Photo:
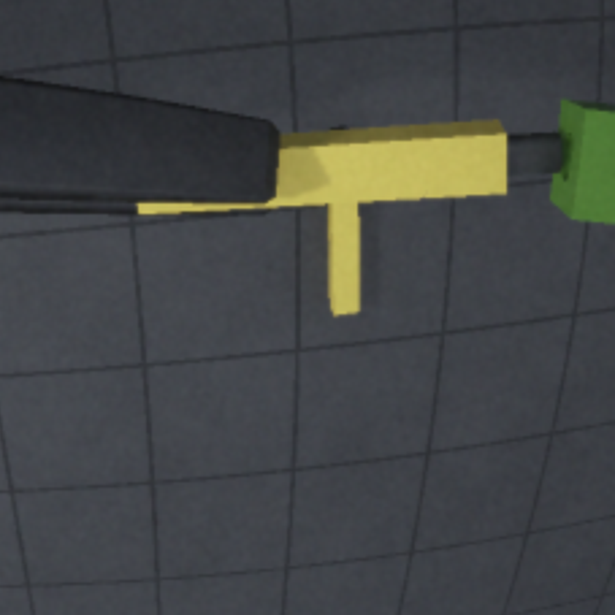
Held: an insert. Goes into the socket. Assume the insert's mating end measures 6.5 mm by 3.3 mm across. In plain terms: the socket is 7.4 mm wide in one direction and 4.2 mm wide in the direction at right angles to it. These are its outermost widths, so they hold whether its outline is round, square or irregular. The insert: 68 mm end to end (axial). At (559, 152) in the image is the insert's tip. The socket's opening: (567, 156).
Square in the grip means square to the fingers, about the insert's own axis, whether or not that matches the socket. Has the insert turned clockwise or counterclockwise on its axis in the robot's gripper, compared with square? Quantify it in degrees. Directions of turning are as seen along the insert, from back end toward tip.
Hard to tell from this view: probably between 49.0° clockwise and 19.0° clockwise. A closer look or another angle would help.
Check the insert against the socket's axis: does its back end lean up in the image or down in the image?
Down
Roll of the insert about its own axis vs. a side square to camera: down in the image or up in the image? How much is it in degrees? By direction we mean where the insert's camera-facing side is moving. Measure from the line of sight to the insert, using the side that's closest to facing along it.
Unclear from this view: somewhere between 2.0° down and 33.0° down. I'd look again from closer, or from another side.
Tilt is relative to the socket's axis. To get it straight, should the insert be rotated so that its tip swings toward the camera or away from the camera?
Away from the camera
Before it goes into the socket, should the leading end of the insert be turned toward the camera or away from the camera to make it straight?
away
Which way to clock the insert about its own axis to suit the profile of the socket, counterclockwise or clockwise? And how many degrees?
Hard to tell from this view: probably between 13.0° clockwise and 17.0° counterclockwise. I'd look again from closer, or from another side.
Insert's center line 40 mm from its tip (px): (312, 167)
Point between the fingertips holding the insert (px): (277, 172)
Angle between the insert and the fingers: 9.4°
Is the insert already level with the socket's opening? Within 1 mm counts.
Yes
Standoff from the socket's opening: 0.6 mm
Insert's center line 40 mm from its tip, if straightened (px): (312, 129)
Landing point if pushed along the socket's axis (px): (563, 152)
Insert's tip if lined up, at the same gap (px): (563, 156)
